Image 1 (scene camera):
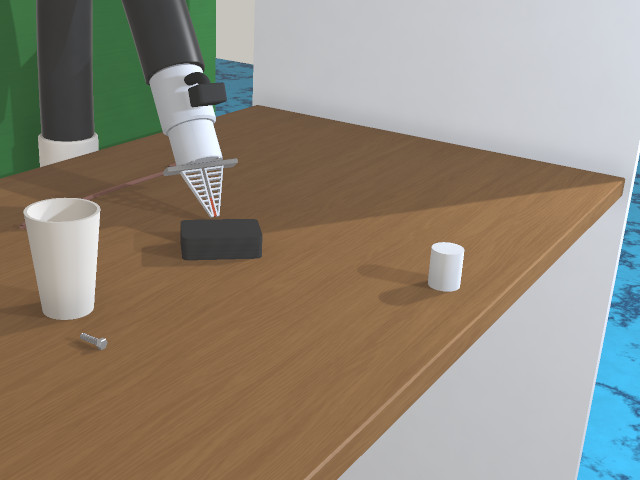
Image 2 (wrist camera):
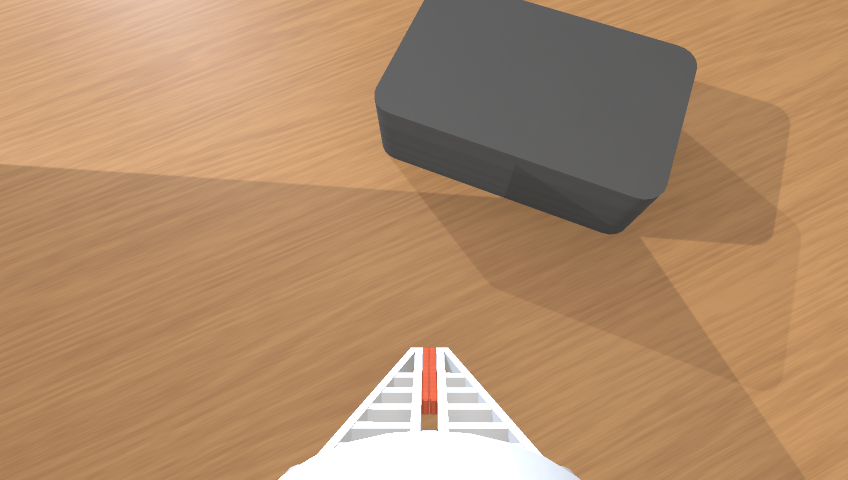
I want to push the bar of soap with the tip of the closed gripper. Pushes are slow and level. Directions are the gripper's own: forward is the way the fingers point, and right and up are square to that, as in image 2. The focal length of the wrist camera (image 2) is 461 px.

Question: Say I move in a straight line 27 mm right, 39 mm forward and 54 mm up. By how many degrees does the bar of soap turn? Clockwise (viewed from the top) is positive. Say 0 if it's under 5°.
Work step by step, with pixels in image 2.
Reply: The push goes from [429, 354] to [509, 153].
In image 2, it goes mostly up.
The center of mass is at [528, 104]. Projected to the push's height, it's at [525, 115].
The push's line passes through the center of mass.
Pushing up, through the center of mass, slides it with almost no turn.
Answer: 0
